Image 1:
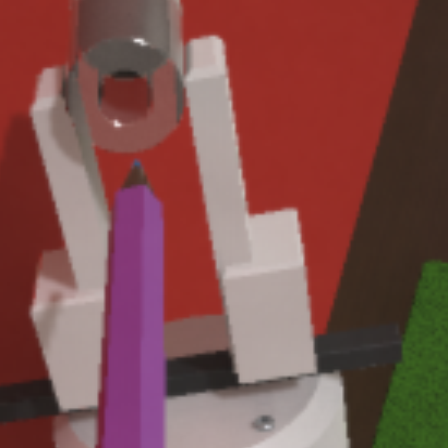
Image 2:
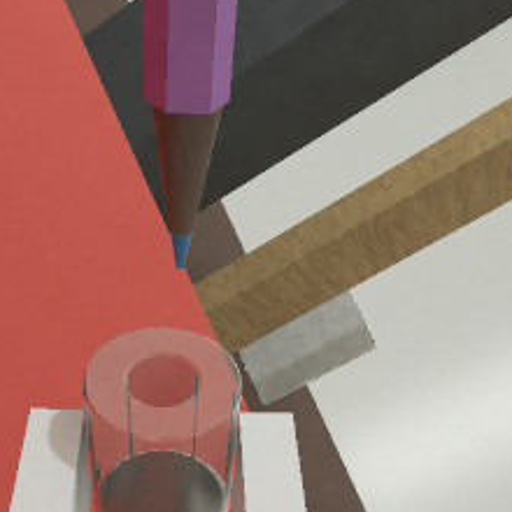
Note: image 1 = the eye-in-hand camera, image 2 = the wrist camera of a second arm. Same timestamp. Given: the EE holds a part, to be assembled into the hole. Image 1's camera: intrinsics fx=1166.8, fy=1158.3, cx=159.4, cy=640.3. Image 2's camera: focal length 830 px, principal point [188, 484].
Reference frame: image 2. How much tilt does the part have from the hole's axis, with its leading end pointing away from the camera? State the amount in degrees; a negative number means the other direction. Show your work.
If it were straight, the part would be seen about 53° from end-on
It's seen about 61° from end-on
Its rear end leans 61 - 53 = 8° away from the camera, so its leading end points toward the camera
Final answer: -8

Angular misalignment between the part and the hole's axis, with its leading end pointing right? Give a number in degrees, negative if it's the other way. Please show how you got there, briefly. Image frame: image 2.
Leading end at [179, 267]
20 mm back along its center line: [186, 98]
If it were straight, that would be at [182, 110]
The difference has a component of 4.2 px right
At about 9.42 px/mm, that's 4.2 / 9.42 = 0.4 mm
Its rear end leans asin(0.4 / 20) = 1° that way, so its leading end points left
Final answer: -1

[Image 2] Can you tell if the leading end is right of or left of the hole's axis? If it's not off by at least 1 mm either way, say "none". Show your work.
Leading end at [179, 267], hole at [162, 379]
Gap along the axis ≈ 20.6 mm
Pushed straight in, it lands at [177, 385]
Its miss has a component of 15.2 px right
Scale that way ≈ 6.95 px/mm
Offset = 15.2 / 6.95 = 2.2 mm
Final answer: Right
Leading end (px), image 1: [137, 162]
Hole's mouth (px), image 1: [124, 98]
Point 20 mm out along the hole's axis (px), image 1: [123, 156]
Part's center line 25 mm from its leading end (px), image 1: [135, 223]
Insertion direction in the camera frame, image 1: [-0.01, -0.80, 0.60]
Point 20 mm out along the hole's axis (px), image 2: [162, 264]
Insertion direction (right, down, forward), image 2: [-0.02, 0.61, 0.79]
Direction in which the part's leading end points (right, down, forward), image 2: [-0.05, 0.73, 0.69]
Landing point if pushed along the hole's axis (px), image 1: [137, 102]
